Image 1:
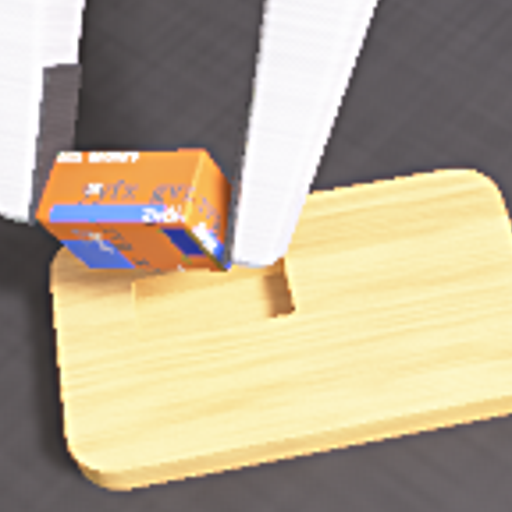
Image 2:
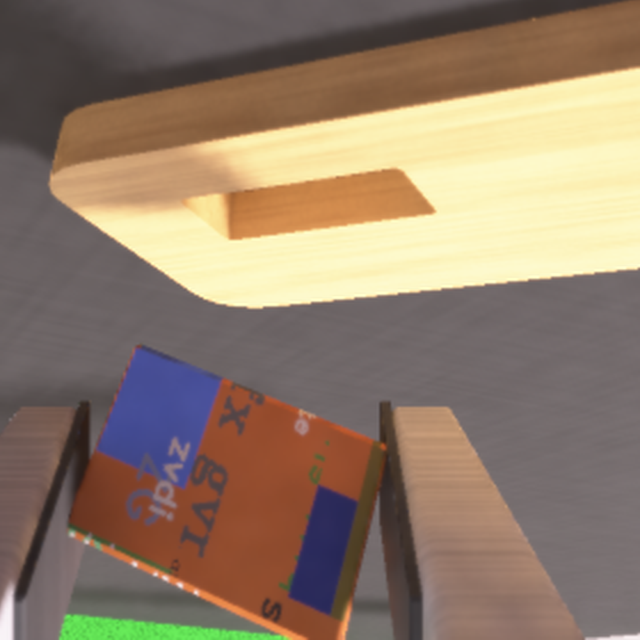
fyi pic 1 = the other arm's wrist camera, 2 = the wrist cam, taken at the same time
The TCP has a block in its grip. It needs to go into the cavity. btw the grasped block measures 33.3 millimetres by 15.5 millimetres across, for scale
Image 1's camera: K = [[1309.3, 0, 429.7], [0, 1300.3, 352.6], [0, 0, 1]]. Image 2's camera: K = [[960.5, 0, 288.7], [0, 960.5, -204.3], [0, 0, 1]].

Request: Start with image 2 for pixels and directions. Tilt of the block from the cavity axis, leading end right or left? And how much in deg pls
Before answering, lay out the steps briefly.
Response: Leading end at [261, 399]
20 mm back along its center line: [201, 589]
If it were straight, that would be at [250, 601]
The difference has a component of 49.7 px left
At about 8.66 px/mm, that's 49.7 / 8.66 = 5.7 mm
Its rear end leans asin(5.7 / 20) = 17° that way, so its leading end points right
Answer: Right, 17 deg

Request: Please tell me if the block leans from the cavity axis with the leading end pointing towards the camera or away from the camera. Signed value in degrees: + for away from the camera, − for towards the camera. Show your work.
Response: If it were straight, the block would be seen about 77° from end-on
It's seen about 85° from end-on
Its rear end leans 85 - 77 = 8° away from the camera, so its leading end points towards the camera
Answer: -8

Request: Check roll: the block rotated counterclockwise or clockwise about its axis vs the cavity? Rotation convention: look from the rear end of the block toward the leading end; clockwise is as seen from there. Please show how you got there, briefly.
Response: Across its leading end, its midline runs from [147, 352] to [381, 449]
Matched to the cavity, that would run from [164, 364] to [372, 439]
So it's rolled about 25° clockwise
Answer: Clockwise

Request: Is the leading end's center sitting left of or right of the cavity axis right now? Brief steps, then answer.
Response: Leading end at [261, 399], cavity at [308, 206]
Gap along the axis ≈ 24.0 mm
Pushed straight in, it lands at [272, 211]
Its miss has a component of 35.8 px left
Scale that way ≈ 6.87 px/mm
Offset = 35.8 / 6.87 = 5.2 mm
Answer: Left
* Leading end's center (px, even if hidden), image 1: [168, 237]
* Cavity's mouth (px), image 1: [212, 297]
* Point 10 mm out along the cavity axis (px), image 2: [305, 280]
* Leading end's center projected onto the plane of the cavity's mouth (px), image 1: [186, 301]

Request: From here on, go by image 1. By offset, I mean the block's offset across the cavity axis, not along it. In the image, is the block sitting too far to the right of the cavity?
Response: No

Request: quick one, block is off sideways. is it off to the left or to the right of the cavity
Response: to the left
